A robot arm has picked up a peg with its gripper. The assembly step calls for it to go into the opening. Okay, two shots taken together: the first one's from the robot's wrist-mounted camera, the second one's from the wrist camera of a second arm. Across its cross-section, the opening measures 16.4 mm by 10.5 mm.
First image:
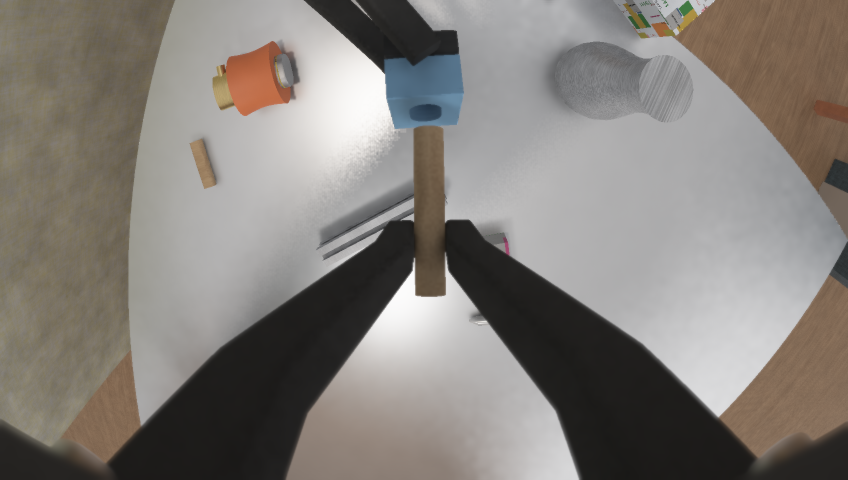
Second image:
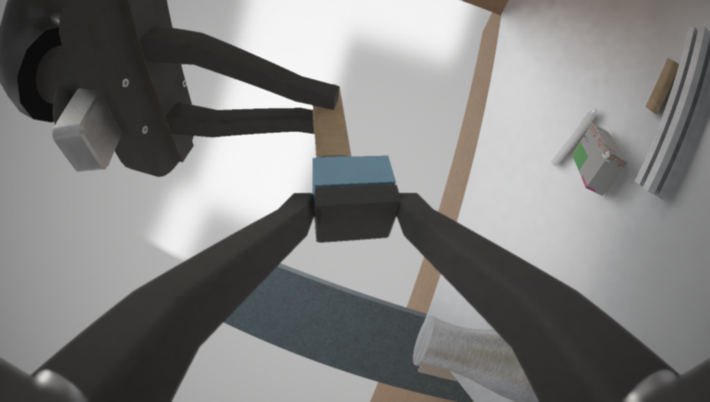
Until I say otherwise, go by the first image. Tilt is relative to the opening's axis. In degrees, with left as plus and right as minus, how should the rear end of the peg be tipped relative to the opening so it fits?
-3°
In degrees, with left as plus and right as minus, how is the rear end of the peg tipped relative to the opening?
+3°
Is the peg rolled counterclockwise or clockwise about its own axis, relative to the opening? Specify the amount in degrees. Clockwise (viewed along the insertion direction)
2° counterclockwise
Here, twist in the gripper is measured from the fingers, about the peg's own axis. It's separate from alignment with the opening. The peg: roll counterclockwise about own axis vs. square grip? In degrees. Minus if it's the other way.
2
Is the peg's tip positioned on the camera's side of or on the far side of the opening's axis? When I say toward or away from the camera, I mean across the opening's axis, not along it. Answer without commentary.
Camera's side
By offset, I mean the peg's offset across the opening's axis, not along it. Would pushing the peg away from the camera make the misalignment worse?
No
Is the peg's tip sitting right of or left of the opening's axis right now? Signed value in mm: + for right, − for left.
0.5
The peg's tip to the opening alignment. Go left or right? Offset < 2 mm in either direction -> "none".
none
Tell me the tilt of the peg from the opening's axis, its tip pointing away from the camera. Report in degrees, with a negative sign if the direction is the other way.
0
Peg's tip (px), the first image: [428, 132]
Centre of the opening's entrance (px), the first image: [425, 113]
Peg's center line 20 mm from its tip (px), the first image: [429, 195]
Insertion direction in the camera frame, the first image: [-0.07, -1.00, 0.03]
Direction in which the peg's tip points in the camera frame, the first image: [-0.01, -1.00, 0.02]
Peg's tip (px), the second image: [334, 162]
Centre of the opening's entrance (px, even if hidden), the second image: [348, 176]
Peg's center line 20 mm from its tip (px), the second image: [330, 129]
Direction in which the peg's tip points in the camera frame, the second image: [0.13, 0.83, -0.55]
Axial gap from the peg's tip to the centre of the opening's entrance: 8.3 mm
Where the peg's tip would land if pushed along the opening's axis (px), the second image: [336, 177]
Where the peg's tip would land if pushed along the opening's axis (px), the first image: [426, 108]
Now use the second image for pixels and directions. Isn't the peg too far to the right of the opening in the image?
No
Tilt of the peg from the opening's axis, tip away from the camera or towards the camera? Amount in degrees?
3° away
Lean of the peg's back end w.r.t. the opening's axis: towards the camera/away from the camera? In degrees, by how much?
3° towards
